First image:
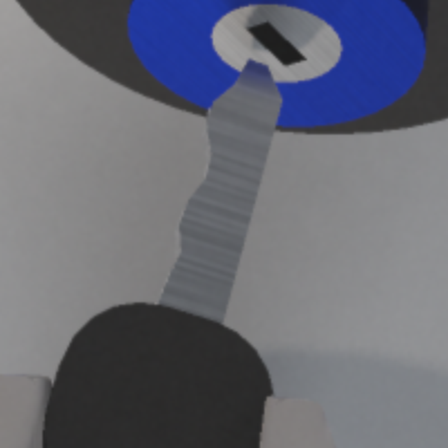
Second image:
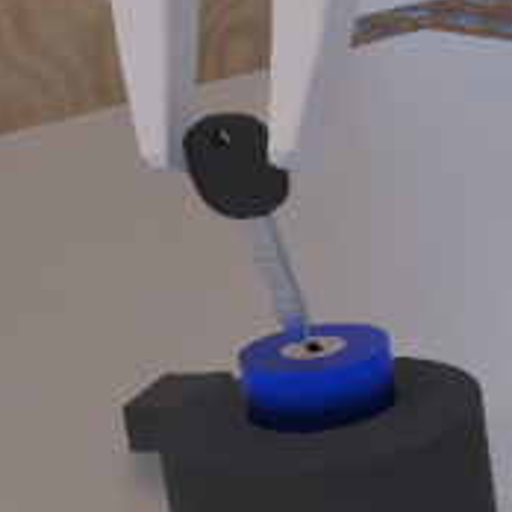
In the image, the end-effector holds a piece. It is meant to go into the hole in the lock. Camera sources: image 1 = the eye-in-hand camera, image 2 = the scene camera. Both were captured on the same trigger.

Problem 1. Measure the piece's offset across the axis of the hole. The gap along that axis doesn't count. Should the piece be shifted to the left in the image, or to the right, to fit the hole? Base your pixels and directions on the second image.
It should be shifted to the right.
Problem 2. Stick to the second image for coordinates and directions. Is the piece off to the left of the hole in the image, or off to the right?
It's off to the left.
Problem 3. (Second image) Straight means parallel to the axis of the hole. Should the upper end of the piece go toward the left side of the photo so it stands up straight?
No
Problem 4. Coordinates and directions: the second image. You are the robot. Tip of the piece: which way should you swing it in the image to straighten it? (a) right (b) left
b
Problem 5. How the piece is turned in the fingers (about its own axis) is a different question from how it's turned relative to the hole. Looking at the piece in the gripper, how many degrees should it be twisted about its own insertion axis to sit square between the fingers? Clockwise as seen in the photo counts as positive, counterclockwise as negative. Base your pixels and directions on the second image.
-14°
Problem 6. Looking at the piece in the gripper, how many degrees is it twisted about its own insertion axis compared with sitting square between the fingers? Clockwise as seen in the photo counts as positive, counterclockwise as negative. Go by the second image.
14°
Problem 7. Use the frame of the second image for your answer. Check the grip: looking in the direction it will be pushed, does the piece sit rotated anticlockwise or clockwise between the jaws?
It sits rotated clockwise between the jaws.
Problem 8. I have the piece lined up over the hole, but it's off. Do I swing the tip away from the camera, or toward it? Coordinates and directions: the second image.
Toward the camera.
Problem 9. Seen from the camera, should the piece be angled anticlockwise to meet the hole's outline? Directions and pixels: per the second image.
No
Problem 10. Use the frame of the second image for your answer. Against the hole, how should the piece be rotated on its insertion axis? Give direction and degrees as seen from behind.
Clockwise 41°
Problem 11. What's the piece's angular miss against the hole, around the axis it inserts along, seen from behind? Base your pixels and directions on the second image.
41 degrees counterclockwise
